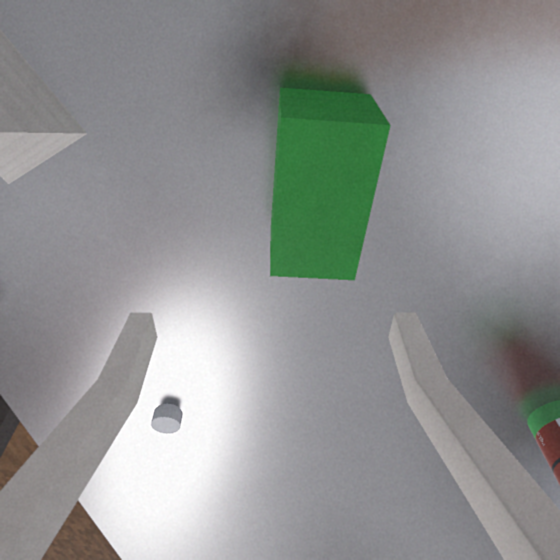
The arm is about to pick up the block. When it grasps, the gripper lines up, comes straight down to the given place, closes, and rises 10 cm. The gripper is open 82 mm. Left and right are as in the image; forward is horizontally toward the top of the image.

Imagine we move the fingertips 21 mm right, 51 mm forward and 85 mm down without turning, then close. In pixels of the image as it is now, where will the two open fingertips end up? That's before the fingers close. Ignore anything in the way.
(226, 100) and (417, 101)

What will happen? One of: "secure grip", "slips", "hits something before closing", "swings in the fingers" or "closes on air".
secure grip
